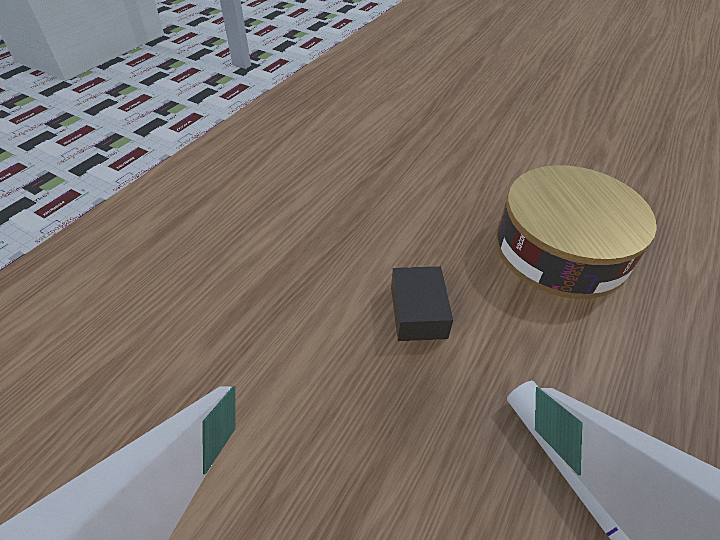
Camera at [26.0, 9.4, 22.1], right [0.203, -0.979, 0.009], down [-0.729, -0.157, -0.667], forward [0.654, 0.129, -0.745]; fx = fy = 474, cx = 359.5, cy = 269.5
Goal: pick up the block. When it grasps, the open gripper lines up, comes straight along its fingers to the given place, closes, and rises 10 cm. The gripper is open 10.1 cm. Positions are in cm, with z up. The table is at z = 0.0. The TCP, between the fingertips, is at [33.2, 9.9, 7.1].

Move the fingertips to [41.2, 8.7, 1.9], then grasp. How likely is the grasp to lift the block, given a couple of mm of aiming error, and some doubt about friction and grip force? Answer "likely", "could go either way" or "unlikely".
could go either way
